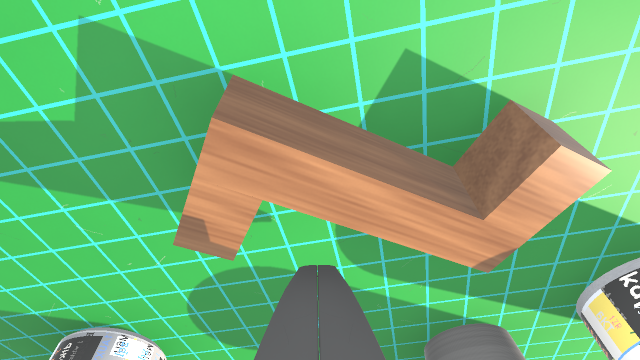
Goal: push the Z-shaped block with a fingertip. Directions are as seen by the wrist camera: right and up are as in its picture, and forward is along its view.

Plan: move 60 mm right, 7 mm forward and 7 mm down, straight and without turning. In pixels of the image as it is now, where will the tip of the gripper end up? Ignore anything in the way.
(449, 278)

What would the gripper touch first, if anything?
Nothing
